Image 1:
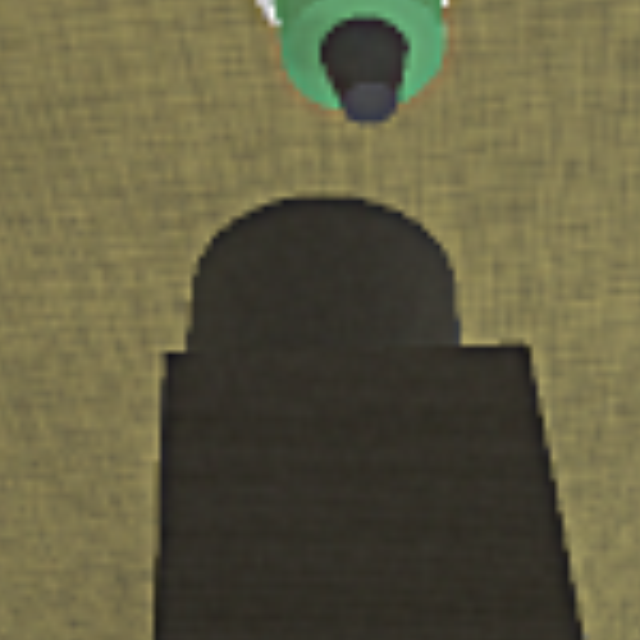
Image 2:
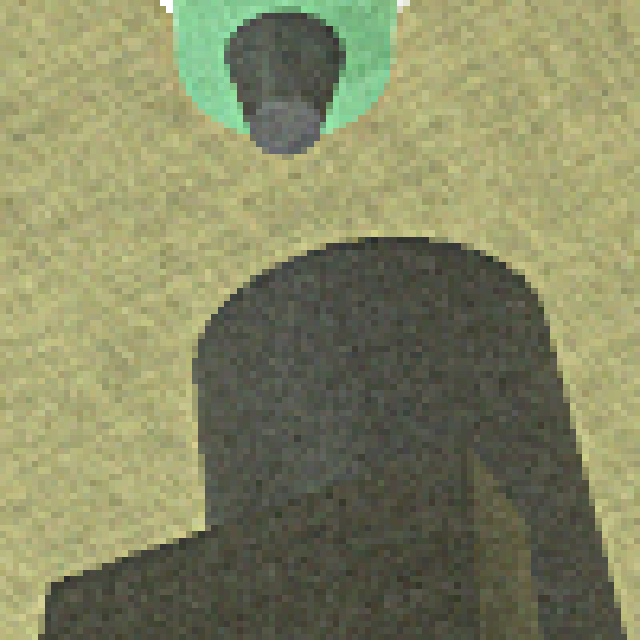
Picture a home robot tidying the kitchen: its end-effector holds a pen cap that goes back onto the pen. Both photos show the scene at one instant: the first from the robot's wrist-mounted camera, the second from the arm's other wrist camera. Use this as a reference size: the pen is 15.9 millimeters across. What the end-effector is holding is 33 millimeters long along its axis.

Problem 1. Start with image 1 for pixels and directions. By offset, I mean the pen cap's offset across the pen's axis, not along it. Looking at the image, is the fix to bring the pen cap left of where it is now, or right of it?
The fix is to bring it right.
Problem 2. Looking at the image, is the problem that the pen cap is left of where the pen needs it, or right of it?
It's left of it.
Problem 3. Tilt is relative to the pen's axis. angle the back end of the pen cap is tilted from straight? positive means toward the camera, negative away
+6°
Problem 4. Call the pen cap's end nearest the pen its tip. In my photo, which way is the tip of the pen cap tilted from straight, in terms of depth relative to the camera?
Away from the camera
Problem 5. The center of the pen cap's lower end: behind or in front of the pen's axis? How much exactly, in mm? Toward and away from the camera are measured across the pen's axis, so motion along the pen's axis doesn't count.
0.8 mm in front
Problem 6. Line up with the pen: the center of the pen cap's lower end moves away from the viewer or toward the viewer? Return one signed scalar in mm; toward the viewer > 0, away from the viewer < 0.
-0.8
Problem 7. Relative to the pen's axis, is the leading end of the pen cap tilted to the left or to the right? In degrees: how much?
3 degrees right
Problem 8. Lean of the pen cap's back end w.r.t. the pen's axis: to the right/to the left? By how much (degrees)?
3 degrees left
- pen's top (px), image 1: [369, 104]
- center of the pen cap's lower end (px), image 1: [324, 293]
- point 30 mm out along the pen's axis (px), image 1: [400, 388]
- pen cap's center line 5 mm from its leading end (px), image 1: [323, 341]
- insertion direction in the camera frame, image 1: [-0.02, -0.70, 0.71]
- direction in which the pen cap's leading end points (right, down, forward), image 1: [0.03, -0.63, 0.78]
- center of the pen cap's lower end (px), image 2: [371, 353]
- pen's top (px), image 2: [285, 127]
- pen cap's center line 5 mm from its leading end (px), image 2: [383, 426]
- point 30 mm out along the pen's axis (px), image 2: [288, 503]
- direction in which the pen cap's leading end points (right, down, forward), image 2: [-0.11, -0.74, 0.66]
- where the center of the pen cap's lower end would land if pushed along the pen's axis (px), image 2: [358, 102]
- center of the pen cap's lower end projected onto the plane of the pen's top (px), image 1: [310, 102]
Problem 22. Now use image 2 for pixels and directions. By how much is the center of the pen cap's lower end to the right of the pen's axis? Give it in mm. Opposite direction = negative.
4.6
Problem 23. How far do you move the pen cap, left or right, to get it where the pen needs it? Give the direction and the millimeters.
4.6 mm left
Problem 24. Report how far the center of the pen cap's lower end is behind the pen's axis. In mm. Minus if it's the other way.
-1.9
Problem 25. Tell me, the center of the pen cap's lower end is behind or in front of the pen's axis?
in front
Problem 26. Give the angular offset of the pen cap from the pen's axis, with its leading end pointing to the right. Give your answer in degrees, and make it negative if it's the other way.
-5
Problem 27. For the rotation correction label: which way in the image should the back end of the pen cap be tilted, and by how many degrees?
Left, 5°
